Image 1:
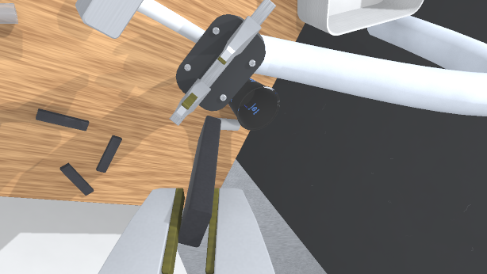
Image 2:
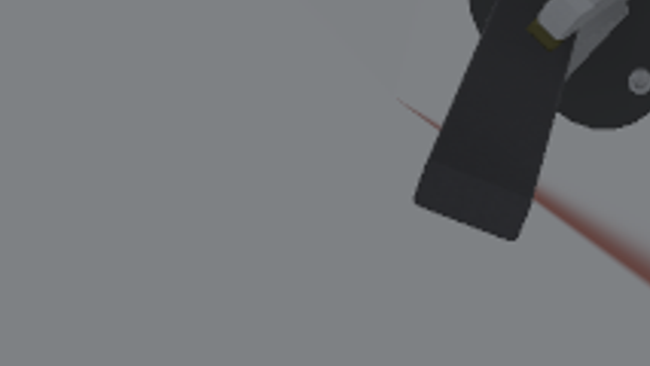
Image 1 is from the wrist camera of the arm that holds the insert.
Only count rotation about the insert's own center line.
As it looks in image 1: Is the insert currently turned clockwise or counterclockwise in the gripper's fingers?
clockwise

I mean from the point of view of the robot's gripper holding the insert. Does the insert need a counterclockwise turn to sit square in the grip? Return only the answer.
yes

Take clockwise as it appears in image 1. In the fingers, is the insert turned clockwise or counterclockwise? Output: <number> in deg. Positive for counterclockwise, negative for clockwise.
-19

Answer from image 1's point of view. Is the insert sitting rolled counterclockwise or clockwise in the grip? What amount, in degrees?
clockwise, 19°
